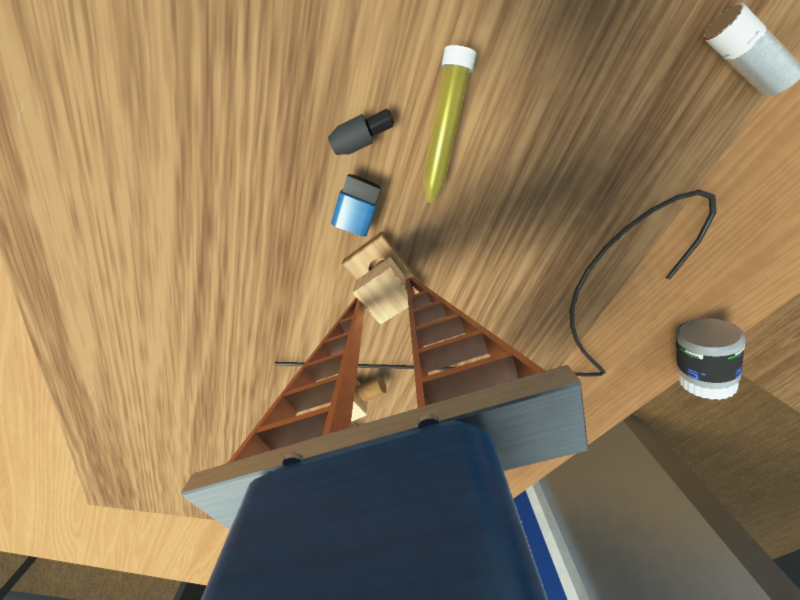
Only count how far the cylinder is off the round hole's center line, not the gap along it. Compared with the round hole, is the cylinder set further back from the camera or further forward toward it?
Further forward

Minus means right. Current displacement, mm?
-4 mm

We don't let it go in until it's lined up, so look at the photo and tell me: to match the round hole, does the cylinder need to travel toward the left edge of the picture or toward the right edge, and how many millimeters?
Toward the left edge, 4 mm

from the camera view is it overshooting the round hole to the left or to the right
to the right
